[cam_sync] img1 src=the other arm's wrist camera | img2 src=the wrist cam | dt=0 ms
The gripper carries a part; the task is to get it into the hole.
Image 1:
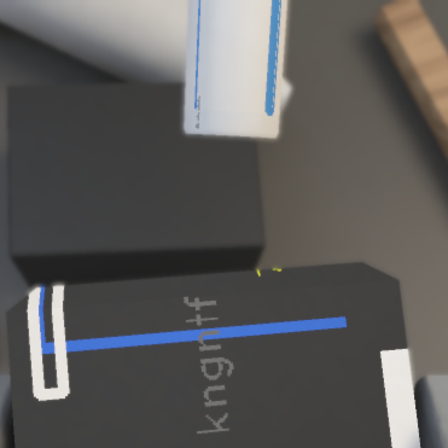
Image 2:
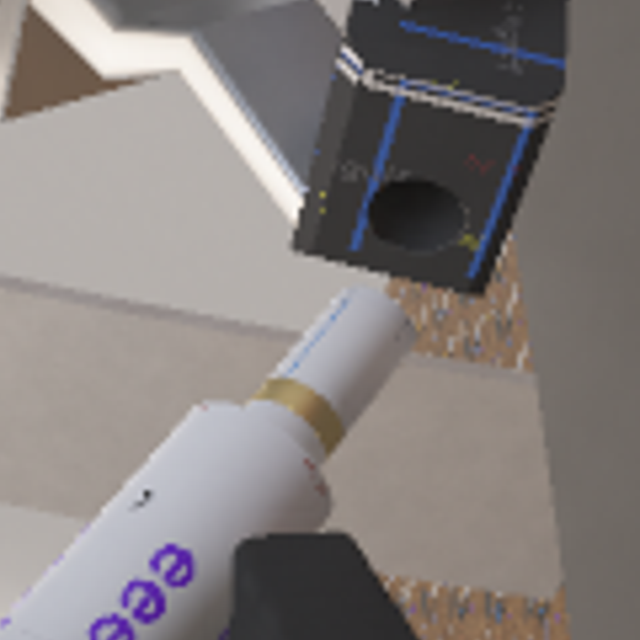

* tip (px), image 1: (230, 136)
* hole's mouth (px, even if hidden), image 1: (237, 291)
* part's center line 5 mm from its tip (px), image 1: (234, 66)
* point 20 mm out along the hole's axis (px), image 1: (211, 43)
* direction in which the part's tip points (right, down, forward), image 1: [-0.05, 0.96, 0.27]
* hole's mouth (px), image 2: (416, 216)
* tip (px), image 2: (377, 319)
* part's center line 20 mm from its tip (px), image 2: (229, 500)
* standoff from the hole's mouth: 12 mm
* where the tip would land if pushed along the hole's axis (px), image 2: (396, 216)
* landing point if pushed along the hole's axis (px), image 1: (246, 287)
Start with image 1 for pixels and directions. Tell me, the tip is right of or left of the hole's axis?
right
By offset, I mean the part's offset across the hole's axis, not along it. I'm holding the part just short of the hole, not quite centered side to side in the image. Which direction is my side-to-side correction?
Leftward.
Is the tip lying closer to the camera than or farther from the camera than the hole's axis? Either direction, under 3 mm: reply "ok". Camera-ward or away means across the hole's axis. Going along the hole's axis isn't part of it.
ok
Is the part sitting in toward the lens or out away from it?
in
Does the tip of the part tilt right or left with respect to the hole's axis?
left
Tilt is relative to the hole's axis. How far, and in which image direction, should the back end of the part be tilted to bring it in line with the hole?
9.2° to the left
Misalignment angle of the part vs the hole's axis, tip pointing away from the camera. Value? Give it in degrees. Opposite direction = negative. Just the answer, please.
21.1
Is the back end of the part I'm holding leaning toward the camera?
Yes.
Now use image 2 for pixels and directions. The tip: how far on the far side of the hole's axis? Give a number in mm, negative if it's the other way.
0
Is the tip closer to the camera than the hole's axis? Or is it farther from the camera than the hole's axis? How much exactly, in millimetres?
0 mm
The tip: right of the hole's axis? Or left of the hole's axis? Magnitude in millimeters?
2 mm left
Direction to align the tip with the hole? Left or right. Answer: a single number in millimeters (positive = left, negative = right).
-2
